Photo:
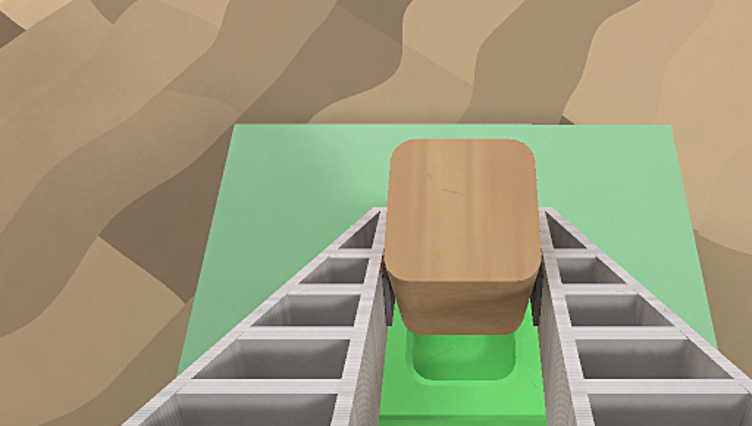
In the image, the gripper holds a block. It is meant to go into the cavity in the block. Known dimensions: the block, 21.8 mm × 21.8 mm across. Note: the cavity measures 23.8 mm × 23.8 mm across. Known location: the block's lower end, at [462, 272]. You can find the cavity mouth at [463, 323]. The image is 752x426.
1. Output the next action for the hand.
It's lined up and straight, so slide it straight in.

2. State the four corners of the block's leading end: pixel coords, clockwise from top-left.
[406, 216], [519, 216], [525, 335], [400, 335]

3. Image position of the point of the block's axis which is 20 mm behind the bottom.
[462, 233]

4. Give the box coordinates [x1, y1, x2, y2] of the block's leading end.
[400, 216, 525, 335]

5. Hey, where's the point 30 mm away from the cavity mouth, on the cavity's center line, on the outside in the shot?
[464, 285]

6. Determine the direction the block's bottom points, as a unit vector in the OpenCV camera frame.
[0.00, 0.56, 0.83]

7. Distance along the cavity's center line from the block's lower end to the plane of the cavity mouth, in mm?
Can't tell exactly from nearly end-on: probably 24 to 41 mm. A look from the side would settle it.

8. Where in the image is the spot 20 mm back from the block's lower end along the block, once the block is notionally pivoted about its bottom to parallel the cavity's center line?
[463, 233]

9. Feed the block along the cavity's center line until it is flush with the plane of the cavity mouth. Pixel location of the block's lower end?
[462, 324]
